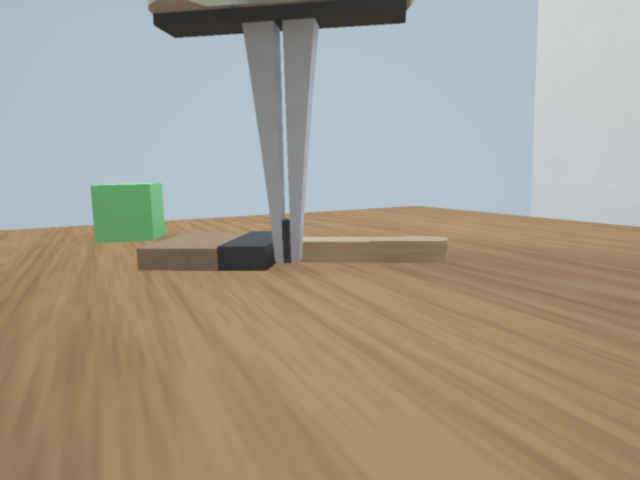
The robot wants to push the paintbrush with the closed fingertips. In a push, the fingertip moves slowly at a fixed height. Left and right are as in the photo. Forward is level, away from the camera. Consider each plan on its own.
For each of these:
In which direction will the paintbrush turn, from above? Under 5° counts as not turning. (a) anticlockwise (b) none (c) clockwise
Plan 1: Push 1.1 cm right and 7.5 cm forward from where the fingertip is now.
a
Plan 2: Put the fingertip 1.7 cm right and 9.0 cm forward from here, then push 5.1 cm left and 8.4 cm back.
c
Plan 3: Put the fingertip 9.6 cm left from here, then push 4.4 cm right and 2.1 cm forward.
c
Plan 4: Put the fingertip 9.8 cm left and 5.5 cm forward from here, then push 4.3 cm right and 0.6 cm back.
b
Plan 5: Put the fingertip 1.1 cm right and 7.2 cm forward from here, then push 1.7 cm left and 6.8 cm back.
c
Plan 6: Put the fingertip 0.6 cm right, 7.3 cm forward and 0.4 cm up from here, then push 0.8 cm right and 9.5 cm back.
c
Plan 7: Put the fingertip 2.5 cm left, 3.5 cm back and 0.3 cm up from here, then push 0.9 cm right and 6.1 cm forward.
b
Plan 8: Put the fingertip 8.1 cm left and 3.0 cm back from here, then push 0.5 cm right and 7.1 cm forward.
c
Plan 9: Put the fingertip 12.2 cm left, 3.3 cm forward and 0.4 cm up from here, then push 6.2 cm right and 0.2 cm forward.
b
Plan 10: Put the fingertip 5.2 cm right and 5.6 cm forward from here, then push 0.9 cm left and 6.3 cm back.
c
